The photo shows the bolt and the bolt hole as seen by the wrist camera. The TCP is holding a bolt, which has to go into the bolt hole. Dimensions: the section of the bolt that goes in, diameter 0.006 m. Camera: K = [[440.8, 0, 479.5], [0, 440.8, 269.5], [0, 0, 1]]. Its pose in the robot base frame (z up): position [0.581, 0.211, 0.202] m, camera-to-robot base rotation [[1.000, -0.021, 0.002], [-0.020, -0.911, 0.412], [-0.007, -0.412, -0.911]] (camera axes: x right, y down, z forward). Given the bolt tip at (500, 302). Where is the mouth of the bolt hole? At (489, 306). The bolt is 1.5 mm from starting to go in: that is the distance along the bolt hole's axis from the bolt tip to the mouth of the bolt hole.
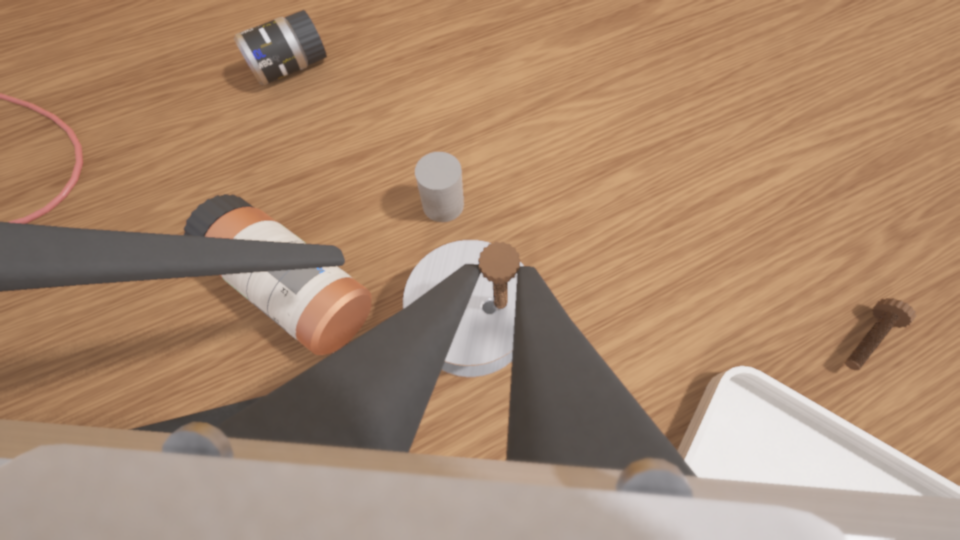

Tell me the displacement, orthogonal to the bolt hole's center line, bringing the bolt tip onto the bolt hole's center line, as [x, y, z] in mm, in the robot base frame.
[-4.8, -1.0, 0.0]

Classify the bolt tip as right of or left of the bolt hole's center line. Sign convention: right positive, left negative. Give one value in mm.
5

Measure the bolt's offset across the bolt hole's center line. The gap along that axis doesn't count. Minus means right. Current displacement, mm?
-5 mm

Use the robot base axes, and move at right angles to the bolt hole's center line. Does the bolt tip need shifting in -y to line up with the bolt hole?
yes

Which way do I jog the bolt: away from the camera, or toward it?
toward

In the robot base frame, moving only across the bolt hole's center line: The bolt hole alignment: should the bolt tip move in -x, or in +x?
-x

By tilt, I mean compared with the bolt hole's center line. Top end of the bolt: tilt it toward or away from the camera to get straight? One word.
toward

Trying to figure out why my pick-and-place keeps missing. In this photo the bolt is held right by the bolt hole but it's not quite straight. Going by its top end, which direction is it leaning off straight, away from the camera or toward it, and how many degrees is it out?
Away from the camera, 1.9°

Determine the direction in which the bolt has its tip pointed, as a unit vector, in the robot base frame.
[0.05, -0.04, -1.00]

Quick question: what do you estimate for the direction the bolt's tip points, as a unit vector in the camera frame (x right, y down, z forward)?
[0.06, 0.44, 0.89]

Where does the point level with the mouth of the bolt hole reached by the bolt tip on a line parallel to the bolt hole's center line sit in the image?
(500, 304)
